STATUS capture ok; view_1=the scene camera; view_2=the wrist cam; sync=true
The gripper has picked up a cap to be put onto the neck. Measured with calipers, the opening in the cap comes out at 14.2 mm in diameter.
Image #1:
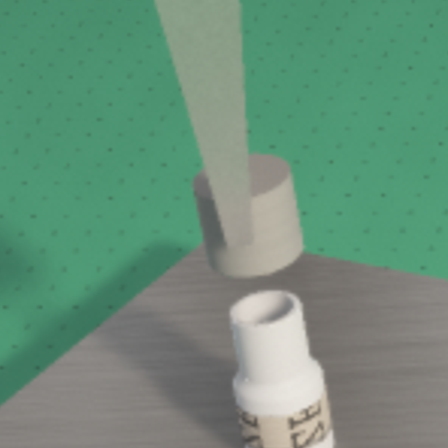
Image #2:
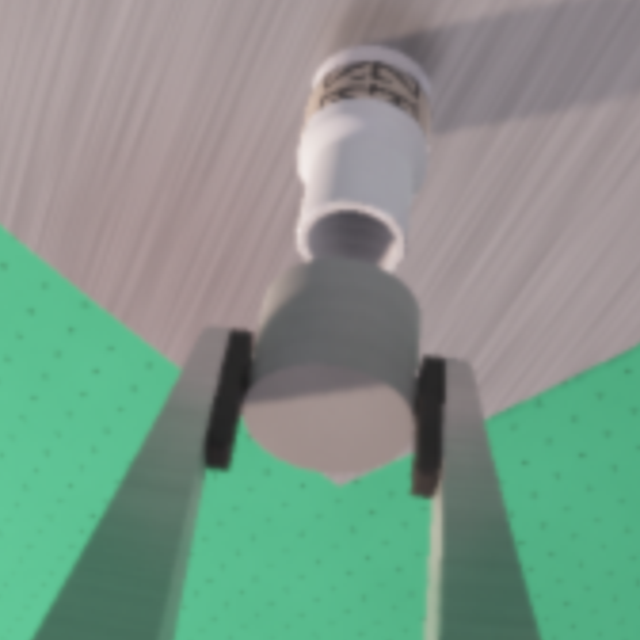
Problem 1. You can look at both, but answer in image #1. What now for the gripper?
It's lined up and straight, so guide it straight on.
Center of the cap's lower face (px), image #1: (255, 253)
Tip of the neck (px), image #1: (264, 308)
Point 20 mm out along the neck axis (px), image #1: (247, 215)
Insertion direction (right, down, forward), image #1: [0.14, 0.83, 0.55]
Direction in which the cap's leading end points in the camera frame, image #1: [0.15, 0.82, 0.55]
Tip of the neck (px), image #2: (351, 244)
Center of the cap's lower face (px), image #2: (342, 313)
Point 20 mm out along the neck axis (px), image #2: (335, 365)
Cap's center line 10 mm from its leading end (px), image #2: (333, 378)
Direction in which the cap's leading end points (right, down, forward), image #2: [0.04, -0.58, 0.81]
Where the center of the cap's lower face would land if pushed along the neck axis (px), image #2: (351, 245)
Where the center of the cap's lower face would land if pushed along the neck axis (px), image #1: (265, 308)
